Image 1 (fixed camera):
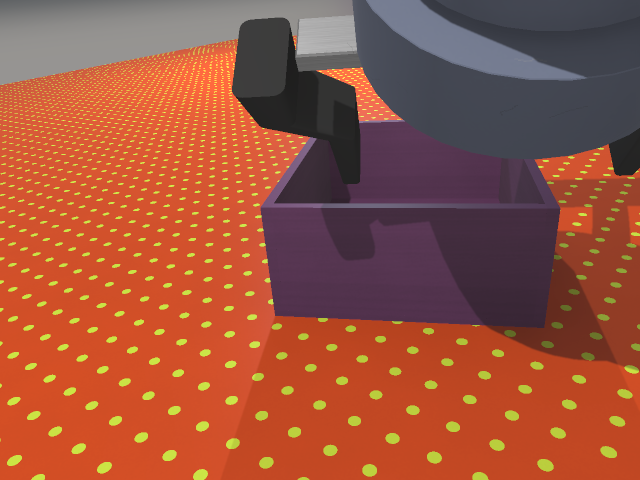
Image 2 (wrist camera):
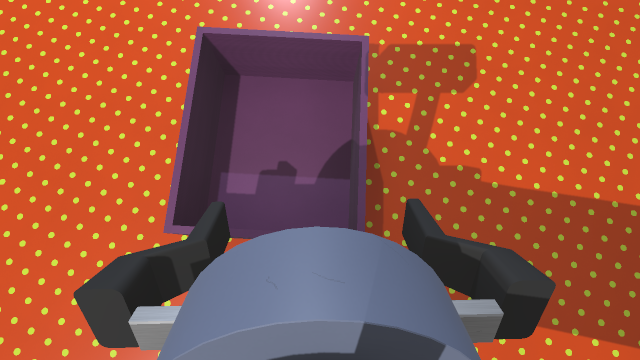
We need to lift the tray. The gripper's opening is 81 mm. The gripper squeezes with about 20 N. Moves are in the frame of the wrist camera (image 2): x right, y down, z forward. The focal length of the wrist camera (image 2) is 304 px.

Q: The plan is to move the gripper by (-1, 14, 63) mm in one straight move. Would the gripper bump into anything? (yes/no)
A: yes

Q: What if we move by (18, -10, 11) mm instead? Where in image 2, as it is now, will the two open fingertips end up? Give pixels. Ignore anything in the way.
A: (270, 197) and (434, 195)

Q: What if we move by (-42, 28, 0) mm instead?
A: (134, 282) and (312, 279)

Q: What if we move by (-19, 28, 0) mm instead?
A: (185, 282) and (362, 279)

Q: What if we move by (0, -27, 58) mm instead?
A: (255, 167) and (379, 165)

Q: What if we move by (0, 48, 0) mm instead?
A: (227, 326) and (404, 322)

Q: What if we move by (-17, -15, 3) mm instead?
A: (193, 186) and (366, 184)

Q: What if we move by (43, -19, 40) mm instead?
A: (321, 180) and (458, 178)

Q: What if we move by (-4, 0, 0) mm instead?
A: (219, 220) and (396, 217)
